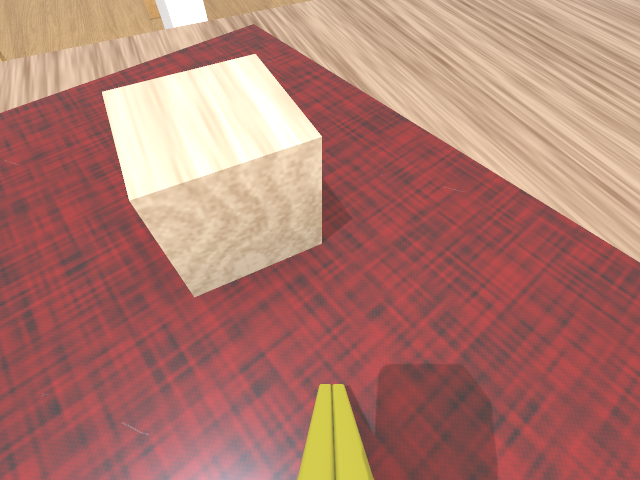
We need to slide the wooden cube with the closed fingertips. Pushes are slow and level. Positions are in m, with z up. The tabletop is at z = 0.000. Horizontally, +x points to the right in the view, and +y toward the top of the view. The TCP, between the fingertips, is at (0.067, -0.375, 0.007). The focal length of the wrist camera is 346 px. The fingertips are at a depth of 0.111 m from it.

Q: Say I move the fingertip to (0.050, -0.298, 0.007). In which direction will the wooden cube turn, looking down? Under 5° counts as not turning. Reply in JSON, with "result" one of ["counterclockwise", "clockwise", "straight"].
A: {"result": "counterclockwise"}

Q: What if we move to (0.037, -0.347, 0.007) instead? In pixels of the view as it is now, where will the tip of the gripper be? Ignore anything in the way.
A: (249, 310)
